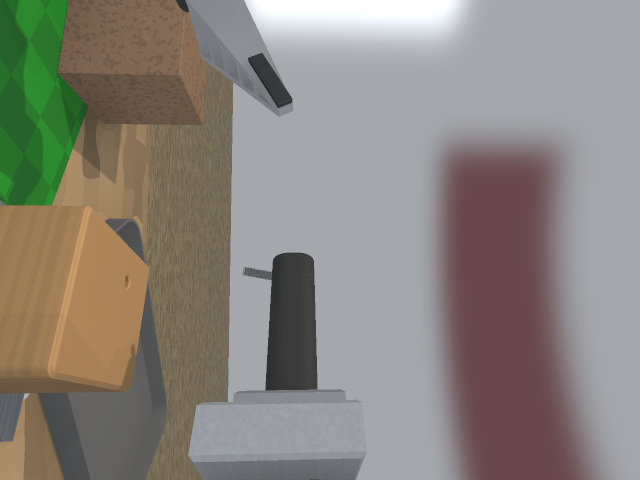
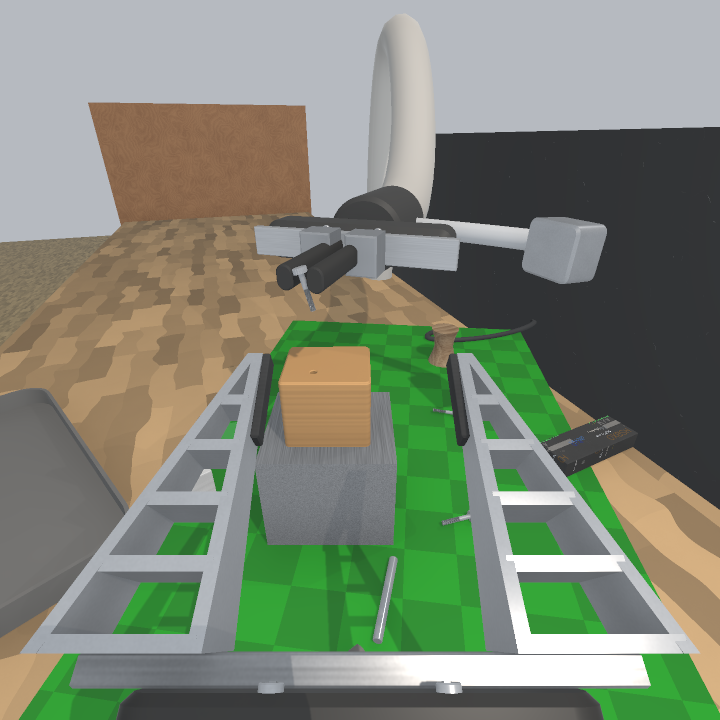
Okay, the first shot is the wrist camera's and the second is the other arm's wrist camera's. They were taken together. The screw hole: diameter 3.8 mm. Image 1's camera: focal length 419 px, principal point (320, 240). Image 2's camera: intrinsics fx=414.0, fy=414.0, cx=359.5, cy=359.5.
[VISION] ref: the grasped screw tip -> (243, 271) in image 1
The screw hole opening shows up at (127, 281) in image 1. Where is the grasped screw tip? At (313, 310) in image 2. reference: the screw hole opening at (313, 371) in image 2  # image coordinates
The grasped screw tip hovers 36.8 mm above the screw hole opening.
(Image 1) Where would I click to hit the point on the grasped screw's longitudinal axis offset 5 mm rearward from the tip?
(258, 273)
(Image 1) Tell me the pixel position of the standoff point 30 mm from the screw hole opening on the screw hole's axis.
(222, 281)
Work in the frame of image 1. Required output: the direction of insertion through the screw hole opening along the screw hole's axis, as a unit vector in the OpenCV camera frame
[-1.00, 0.00, -0.05]
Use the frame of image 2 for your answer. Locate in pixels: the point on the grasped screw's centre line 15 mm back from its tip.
(303, 281)
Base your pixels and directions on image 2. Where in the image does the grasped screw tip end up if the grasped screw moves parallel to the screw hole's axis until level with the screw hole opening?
(317, 374)
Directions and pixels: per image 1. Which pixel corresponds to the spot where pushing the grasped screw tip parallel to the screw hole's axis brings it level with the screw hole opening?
(126, 271)
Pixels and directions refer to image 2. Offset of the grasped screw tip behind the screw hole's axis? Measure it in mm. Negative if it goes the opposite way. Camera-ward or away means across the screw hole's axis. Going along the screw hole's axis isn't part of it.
-3.0
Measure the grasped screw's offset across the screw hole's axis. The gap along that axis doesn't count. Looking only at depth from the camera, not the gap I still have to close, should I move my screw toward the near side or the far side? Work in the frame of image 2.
Toward the far side.
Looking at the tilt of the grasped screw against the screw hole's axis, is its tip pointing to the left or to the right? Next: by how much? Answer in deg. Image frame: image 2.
15 deg right
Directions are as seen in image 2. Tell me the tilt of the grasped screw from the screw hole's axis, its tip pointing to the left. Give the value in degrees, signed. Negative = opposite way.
-15
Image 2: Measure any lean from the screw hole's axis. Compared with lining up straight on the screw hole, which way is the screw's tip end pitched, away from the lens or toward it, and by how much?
Toward the lens, 8°
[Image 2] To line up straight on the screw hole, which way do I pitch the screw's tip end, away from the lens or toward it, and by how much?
Away from the lens, 8°
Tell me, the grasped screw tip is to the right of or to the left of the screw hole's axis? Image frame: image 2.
Right
